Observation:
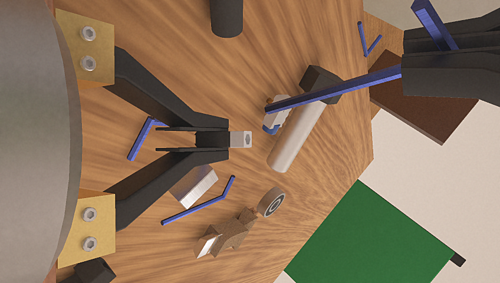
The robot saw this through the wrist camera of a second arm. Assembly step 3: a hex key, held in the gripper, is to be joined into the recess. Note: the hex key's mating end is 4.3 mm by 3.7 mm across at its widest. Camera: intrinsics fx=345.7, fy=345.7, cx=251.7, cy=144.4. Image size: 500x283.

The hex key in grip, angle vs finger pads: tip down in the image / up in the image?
down
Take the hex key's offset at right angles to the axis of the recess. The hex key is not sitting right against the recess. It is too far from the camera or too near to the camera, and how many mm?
Too far from the camera, by 13 mm.
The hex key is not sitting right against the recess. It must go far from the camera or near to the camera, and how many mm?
Near to the camera, by 13 mm.
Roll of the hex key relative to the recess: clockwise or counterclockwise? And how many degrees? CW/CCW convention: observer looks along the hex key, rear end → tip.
Can't tell exactly from this view: somewhere between 38.0 degrees clockwise and 9.0 degrees counterclockwise. I'd look again from closer, or from another side.
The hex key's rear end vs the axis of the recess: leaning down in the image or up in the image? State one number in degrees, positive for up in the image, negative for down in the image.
+10.0
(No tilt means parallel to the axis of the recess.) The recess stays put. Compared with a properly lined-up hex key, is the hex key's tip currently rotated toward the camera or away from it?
The tip is rotated 18.9° away from the camera.
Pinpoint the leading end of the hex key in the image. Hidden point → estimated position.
(267, 109)
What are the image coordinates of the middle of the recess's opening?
(247, 139)
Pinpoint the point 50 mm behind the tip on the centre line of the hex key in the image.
(377, 77)
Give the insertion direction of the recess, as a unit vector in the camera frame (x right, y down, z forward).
[-0.91, -0.01, 0.42]
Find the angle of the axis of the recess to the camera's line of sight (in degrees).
64.6 degrees
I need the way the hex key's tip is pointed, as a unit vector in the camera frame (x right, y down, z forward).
[-0.71, 0.15, 0.69]
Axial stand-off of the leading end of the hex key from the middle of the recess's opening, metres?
0.004 m
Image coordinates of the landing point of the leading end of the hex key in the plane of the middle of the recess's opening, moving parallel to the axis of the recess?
(259, 110)
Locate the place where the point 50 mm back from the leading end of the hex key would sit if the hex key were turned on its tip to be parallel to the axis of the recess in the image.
(391, 105)
